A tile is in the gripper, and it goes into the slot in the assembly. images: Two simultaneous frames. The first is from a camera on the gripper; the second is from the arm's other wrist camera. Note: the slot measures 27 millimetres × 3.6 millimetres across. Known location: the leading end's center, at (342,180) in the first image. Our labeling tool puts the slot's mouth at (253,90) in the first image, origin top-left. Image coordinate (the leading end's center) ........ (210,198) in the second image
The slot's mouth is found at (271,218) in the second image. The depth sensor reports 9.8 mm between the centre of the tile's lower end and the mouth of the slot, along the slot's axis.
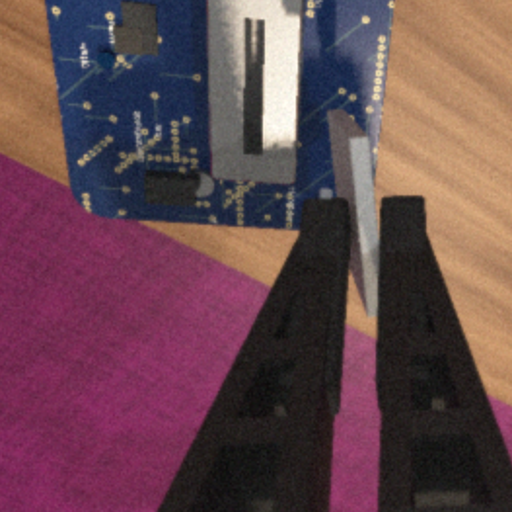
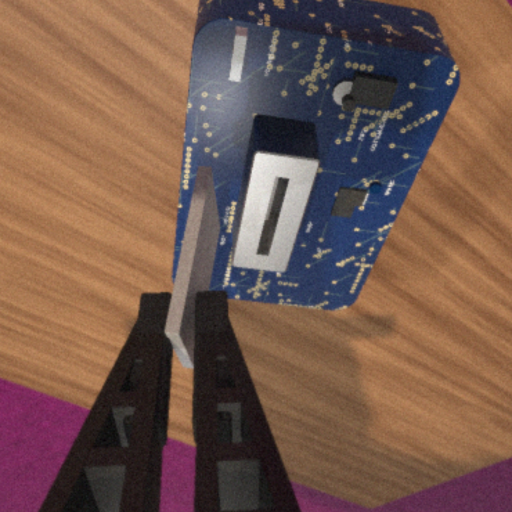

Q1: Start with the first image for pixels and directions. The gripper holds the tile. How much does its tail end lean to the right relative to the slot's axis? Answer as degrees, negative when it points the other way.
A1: 3

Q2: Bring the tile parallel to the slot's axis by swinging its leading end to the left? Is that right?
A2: no

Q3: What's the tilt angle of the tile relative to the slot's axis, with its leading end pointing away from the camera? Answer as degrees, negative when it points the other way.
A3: 21

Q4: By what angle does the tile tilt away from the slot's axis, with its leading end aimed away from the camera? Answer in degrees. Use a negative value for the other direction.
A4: 21

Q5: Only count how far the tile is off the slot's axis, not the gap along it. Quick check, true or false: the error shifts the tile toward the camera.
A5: False

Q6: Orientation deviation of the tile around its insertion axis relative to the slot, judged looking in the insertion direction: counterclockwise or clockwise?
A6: counterclockwise

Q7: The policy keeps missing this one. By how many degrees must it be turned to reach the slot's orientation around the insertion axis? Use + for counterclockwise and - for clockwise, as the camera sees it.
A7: -9°
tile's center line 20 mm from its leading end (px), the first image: (354,203)
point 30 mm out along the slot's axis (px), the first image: (234,173)
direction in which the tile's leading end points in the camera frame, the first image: [-0.23, -0.25, 0.94]
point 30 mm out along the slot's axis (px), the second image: (274,305)
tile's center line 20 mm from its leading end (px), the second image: (195,277)
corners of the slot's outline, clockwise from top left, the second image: (275,176), (289,178), (268,255), (256,254)
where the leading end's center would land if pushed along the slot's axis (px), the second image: (212,172)
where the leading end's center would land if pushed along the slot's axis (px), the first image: (342,155)

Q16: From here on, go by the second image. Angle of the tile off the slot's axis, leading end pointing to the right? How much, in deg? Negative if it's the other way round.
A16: 7

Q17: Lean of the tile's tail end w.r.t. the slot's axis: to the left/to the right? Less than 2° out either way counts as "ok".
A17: left
